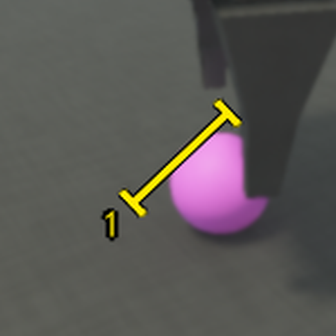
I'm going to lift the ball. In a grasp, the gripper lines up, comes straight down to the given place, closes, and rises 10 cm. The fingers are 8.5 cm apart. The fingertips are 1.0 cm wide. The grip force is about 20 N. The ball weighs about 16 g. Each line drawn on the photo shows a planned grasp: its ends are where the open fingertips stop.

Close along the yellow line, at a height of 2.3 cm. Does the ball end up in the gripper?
No
